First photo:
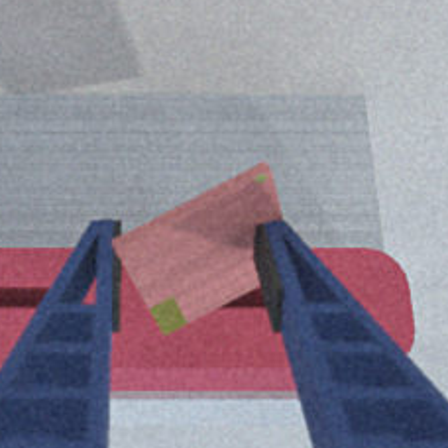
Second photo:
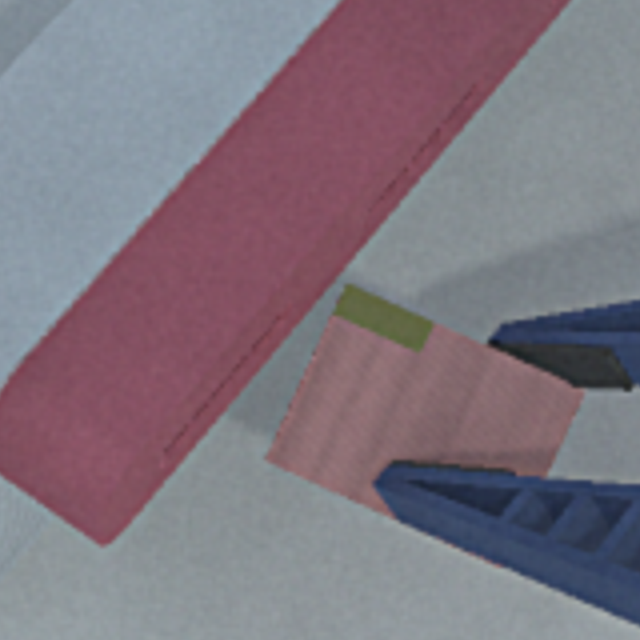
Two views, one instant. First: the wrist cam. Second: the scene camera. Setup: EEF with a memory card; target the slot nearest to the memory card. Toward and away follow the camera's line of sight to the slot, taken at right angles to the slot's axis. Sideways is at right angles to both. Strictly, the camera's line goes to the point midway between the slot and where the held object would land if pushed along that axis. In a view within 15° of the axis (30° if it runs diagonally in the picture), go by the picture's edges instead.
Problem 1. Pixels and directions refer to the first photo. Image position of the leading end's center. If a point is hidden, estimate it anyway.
(226, 296)
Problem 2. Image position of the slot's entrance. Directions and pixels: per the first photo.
(258, 295)
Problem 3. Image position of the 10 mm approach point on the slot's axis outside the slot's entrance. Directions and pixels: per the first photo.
(265, 277)
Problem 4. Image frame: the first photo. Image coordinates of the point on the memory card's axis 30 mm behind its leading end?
(193, 212)
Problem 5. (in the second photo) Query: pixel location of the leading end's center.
(305, 371)
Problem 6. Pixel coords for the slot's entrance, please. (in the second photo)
(227, 383)
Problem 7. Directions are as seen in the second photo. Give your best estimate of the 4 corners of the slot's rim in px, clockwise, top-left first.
(289, 305), (286, 320), (165, 463), (167, 449)
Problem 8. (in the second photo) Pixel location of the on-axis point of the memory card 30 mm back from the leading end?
(529, 473)
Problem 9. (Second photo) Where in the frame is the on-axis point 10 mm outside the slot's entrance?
(293, 428)
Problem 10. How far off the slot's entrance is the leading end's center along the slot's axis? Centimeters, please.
0.70 cm
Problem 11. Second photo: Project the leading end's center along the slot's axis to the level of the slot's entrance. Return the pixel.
(259, 340)
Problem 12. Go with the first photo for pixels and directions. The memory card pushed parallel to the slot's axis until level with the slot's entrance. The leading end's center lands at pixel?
(222, 309)
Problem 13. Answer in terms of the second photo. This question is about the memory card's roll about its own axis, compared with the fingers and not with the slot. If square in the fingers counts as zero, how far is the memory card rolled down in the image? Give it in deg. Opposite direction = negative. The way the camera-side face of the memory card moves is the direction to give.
24
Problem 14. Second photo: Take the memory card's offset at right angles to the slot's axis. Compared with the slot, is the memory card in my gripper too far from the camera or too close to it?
It's too far from the camera.
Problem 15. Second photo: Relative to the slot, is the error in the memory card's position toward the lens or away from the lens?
Away from the lens
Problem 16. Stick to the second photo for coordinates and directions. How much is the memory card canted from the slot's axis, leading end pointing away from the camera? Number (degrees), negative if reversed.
-12
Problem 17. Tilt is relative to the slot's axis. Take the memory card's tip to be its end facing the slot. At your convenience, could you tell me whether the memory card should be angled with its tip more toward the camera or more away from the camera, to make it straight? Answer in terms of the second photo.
Away
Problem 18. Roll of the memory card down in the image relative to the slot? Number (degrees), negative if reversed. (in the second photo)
25
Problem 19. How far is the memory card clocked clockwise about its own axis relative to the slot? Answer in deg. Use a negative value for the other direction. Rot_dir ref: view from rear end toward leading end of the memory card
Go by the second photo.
-25
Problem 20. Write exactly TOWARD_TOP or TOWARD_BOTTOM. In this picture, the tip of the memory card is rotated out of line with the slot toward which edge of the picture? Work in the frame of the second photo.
TOWARD_BOTTOM
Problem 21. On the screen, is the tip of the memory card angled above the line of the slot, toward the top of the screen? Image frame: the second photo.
No
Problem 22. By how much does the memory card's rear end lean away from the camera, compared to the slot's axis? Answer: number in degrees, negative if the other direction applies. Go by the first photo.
0
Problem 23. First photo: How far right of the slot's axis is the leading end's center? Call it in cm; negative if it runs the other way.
-0.48
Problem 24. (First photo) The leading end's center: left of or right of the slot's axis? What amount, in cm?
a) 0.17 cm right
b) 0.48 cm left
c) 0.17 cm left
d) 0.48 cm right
b
